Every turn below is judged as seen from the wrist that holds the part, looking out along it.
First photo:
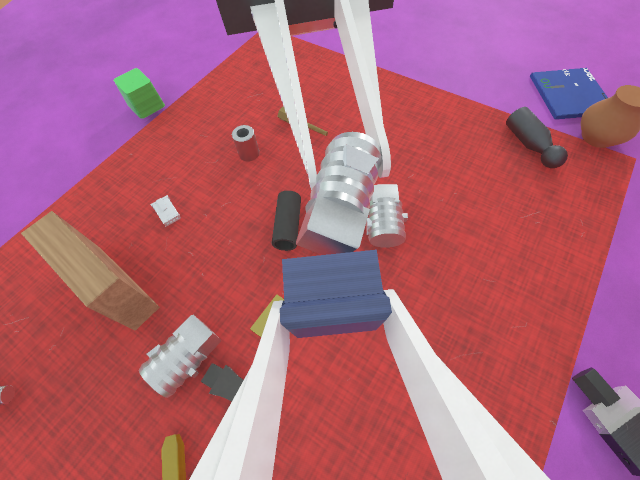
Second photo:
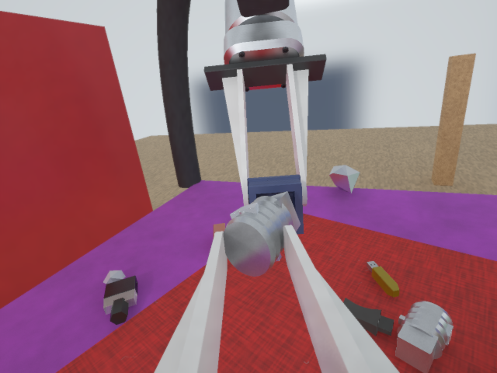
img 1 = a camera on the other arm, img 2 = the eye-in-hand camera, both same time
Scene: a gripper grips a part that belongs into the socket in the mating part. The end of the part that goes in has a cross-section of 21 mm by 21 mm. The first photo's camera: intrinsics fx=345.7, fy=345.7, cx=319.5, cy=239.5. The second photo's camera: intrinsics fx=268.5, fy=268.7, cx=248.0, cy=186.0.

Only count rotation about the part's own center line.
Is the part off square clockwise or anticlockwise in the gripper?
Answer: Anticlockwise
